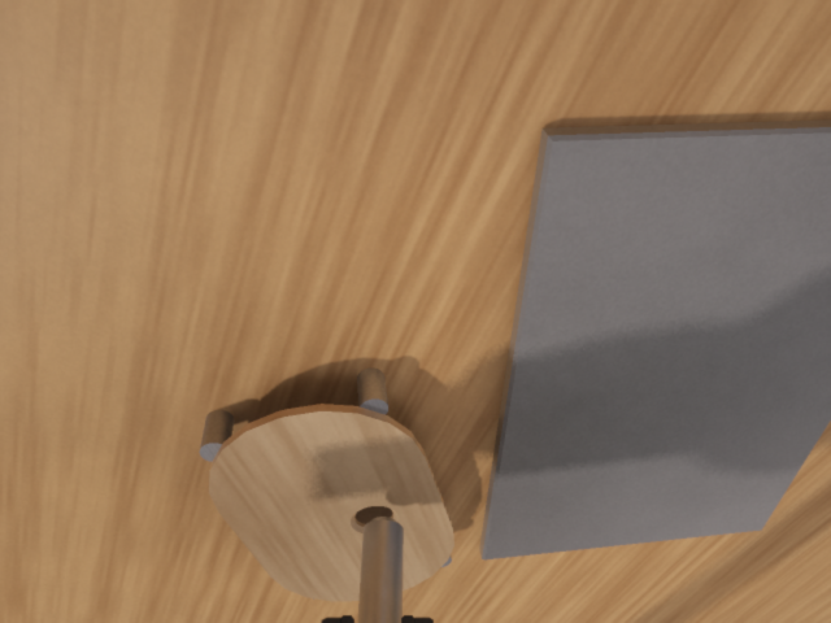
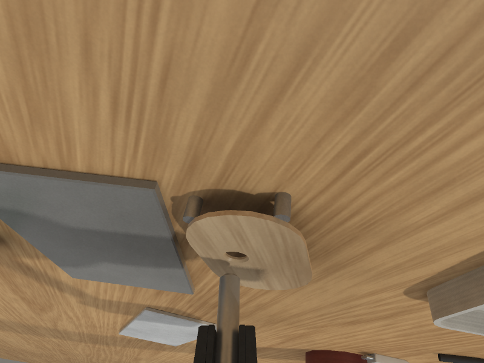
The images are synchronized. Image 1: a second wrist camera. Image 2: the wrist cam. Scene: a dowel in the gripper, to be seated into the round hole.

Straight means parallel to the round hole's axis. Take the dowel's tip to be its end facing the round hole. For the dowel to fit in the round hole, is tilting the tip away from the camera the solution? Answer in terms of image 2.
No

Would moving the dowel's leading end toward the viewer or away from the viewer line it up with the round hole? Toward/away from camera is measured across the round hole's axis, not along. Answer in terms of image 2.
Toward

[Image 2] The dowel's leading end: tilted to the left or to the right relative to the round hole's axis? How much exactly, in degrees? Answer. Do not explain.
6.5 degrees left

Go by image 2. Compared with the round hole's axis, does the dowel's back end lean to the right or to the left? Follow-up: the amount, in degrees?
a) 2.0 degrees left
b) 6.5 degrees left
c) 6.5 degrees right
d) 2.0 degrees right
c

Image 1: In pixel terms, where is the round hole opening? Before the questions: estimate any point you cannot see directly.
[374, 520]

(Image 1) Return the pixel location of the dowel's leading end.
[383, 522]

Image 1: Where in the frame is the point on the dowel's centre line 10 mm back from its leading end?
[381, 577]

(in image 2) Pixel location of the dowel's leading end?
[229, 276]

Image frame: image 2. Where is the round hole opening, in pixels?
[235, 257]

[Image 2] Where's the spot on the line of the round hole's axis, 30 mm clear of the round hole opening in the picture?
[221, 351]

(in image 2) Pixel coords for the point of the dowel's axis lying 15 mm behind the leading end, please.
[228, 318]

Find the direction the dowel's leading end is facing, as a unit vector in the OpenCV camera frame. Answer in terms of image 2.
[0.00, -0.71, 0.71]

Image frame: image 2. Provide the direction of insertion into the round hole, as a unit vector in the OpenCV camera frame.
[0.13, -0.78, 0.61]

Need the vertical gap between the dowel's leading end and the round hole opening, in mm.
4.9

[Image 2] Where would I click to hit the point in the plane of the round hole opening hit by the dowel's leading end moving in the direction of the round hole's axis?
[231, 263]

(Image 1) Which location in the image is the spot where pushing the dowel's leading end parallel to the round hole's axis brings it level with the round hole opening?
[381, 500]

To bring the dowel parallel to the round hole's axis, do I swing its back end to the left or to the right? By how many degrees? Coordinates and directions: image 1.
7.2 degrees right

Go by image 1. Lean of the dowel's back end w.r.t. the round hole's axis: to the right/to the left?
Left
